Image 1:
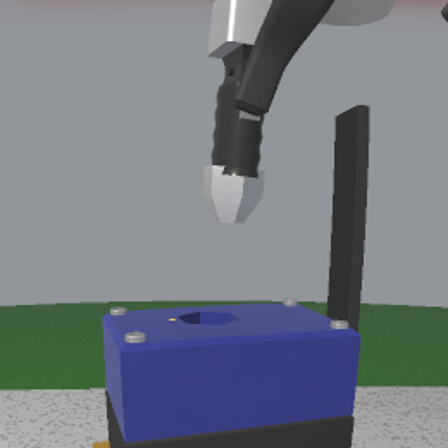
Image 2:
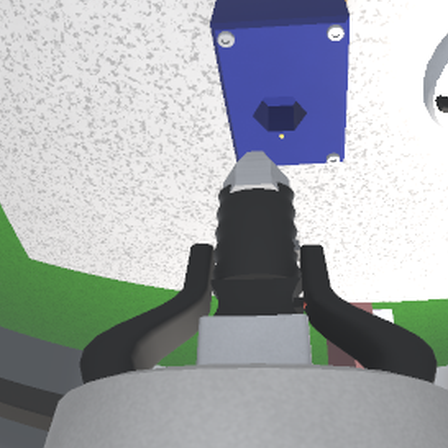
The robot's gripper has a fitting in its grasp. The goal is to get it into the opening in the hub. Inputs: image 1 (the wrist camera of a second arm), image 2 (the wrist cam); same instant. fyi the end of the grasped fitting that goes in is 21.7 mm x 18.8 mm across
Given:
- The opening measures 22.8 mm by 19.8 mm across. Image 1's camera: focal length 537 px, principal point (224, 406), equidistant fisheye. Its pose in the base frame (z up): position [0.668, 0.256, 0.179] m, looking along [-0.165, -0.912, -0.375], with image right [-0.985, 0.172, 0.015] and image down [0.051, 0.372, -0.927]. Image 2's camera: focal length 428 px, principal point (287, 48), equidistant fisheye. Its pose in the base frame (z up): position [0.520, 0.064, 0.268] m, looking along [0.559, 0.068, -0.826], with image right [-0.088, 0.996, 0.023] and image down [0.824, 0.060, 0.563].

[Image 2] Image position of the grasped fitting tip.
(256, 160)
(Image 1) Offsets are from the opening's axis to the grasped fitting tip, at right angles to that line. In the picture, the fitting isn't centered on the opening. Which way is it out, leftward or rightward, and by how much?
Rightward, 7 mm
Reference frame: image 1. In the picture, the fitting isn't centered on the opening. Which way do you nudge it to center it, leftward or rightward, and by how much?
Leftward, 7 mm
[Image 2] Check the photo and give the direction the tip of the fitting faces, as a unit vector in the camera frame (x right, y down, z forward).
[-0.05, -0.51, 0.86]
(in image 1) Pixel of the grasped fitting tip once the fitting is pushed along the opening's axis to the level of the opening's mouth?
(228, 312)
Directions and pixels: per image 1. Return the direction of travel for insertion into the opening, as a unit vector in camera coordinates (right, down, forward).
[-0.01, 0.93, 0.37]
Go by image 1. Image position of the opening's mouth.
(208, 318)
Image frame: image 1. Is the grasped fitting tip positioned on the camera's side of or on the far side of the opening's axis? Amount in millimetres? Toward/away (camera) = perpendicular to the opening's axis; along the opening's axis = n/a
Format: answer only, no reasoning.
Far side, 10 mm
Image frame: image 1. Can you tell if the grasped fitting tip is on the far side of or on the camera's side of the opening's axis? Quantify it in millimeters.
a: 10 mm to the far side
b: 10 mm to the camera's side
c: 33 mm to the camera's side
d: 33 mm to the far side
a
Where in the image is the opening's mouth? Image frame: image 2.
(279, 114)
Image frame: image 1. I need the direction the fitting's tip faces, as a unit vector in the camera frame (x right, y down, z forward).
[-0.08, 0.92, 0.38]
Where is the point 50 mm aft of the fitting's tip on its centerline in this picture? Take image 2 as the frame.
(256, 289)
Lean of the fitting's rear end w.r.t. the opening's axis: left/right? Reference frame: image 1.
Right
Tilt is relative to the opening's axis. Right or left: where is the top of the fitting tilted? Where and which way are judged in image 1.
right
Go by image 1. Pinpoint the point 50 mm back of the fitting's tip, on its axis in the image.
(241, 86)
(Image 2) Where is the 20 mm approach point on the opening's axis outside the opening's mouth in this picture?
(280, 150)
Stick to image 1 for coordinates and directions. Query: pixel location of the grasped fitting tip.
(229, 222)
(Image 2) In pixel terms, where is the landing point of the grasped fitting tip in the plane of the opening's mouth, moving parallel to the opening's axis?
(258, 97)
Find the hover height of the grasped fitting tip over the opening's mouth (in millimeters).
33 mm
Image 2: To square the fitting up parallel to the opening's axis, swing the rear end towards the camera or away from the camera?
Away
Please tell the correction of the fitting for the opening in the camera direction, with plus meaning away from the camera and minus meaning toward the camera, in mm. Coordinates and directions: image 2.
+9 mm
